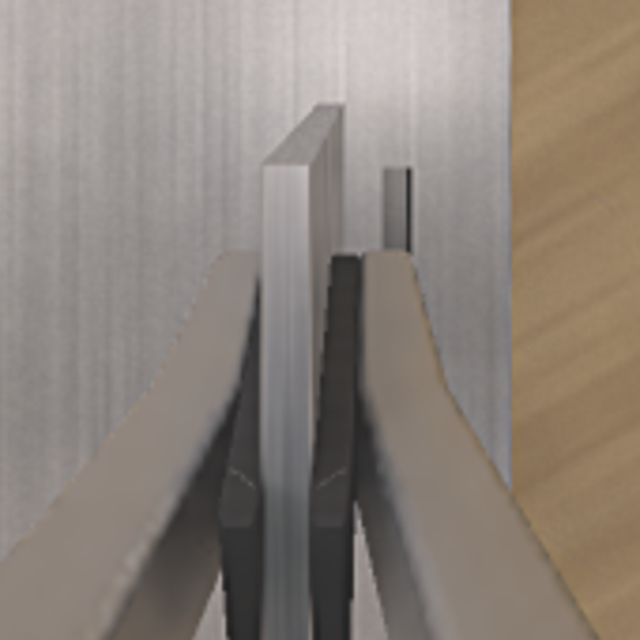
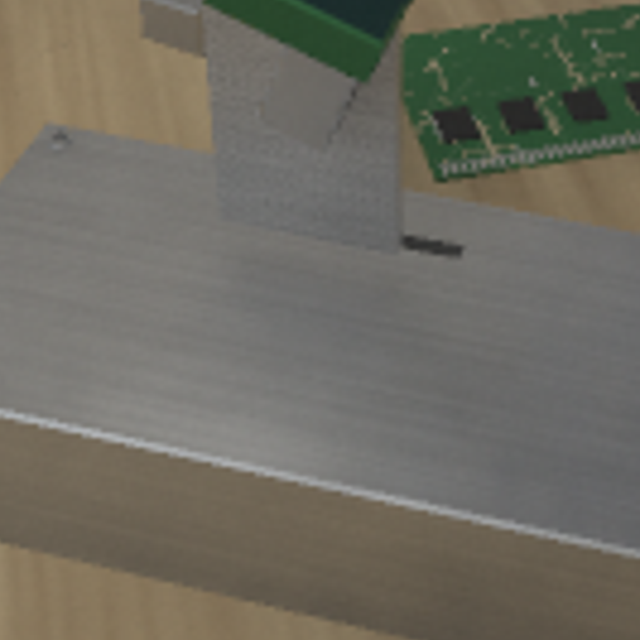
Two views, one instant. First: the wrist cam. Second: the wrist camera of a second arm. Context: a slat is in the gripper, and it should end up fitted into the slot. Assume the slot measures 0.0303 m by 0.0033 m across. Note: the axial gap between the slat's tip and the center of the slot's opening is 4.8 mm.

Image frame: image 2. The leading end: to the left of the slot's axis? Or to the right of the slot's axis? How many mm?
10.1 mm left
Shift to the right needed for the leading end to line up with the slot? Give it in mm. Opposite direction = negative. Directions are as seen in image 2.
10.1
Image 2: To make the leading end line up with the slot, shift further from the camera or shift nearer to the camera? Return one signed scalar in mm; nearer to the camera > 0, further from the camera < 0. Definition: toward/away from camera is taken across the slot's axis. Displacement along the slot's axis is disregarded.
-4.3
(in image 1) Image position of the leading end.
[330, 238]
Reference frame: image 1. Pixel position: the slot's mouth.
[397, 298]
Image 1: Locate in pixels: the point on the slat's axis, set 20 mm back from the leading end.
[319, 285]
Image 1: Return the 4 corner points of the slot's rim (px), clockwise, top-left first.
[382, 167], [411, 167], [411, 429], [382, 429]
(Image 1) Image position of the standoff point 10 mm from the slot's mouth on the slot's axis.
[398, 324]
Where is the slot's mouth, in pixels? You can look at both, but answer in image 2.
[372, 235]
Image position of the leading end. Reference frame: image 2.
[310, 232]
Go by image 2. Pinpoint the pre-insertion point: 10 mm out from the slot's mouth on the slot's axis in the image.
[372, 188]
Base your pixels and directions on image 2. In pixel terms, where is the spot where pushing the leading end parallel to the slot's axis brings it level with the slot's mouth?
[311, 255]
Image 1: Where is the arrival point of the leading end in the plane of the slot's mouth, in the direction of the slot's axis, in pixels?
[332, 229]
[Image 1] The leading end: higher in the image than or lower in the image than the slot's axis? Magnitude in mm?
8.0 mm higher
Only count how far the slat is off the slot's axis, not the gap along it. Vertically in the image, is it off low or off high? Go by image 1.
High
